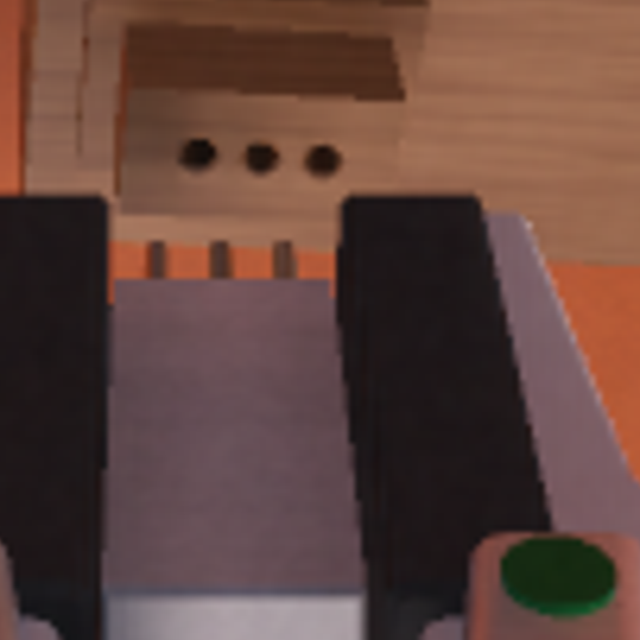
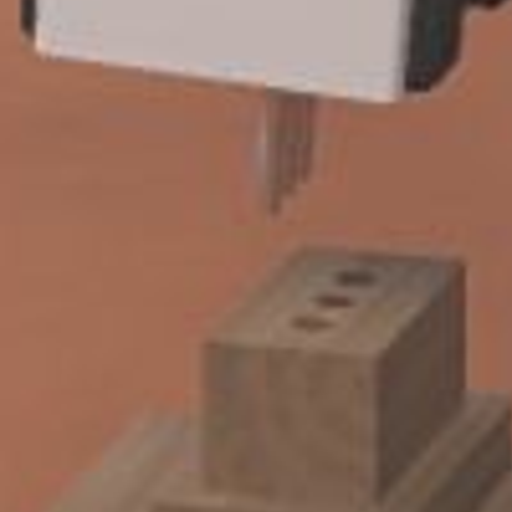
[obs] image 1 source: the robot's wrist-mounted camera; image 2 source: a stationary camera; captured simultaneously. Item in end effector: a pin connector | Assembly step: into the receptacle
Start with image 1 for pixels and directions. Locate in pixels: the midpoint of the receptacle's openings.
(260, 159)
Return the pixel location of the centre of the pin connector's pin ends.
(220, 251)
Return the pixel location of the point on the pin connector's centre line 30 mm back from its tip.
(231, 589)
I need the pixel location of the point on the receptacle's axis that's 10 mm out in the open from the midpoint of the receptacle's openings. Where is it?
(275, 263)
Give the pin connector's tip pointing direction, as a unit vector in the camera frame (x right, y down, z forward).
[0.00, -0.48, 0.88]
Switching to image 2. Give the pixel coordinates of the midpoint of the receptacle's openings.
(337, 299)
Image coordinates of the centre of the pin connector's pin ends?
(281, 193)
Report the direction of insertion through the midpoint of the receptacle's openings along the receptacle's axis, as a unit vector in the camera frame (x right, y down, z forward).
[0.00, 0.99, 0.14]
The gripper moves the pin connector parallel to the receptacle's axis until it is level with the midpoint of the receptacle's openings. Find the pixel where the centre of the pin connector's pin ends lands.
(281, 279)
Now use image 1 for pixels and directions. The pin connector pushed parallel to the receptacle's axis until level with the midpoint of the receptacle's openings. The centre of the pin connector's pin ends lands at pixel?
(215, 207)
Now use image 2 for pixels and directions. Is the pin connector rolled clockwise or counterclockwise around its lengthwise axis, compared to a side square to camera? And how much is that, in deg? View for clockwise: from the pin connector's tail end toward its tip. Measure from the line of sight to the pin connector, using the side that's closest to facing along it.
clockwise, 10 deg
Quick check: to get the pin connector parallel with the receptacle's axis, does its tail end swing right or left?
left
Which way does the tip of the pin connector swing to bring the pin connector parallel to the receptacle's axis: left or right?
right
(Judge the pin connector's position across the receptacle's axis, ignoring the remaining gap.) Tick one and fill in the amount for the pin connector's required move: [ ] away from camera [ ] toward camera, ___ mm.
Toward camera, 3.1 mm
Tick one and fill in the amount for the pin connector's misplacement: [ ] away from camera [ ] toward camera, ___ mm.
Away from camera, 3.1 mm
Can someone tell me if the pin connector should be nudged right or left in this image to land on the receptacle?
It should be nudged right.
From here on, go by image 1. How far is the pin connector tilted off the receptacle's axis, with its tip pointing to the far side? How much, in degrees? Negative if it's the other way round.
5
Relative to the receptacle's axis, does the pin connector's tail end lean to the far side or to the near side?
near side
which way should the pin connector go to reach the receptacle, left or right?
right
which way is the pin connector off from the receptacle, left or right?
left
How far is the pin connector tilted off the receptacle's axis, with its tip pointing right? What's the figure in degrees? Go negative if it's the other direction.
2
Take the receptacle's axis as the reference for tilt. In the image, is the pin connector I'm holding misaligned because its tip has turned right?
Yes
